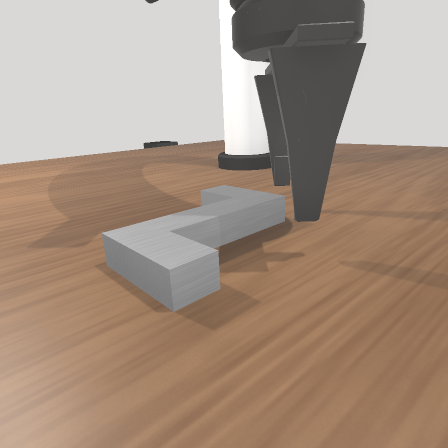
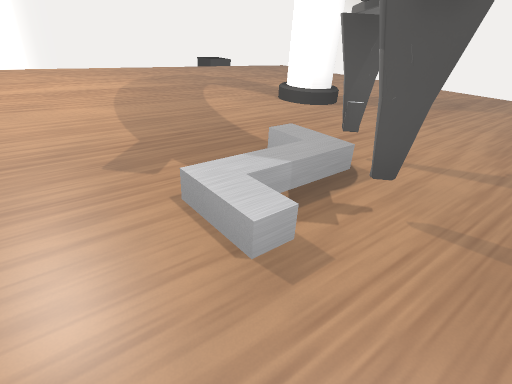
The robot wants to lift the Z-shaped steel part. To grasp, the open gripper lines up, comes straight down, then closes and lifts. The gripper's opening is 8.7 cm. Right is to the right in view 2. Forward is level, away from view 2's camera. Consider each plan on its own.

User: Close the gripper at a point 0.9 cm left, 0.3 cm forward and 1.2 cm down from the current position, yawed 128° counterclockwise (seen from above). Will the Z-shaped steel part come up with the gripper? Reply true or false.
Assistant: false

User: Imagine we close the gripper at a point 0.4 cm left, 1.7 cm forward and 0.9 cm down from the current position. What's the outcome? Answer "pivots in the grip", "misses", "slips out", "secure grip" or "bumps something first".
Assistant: slips out

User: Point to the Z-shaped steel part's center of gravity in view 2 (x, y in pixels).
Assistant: [278, 168]

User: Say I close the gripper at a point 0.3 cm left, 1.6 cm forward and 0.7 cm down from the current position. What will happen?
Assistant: It slips out as the fingers close.

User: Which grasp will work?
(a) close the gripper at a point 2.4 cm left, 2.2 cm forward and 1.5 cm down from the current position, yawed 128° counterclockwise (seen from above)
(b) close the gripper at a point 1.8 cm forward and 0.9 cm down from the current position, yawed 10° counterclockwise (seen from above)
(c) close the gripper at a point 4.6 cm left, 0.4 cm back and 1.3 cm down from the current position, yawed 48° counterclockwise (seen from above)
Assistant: (c)
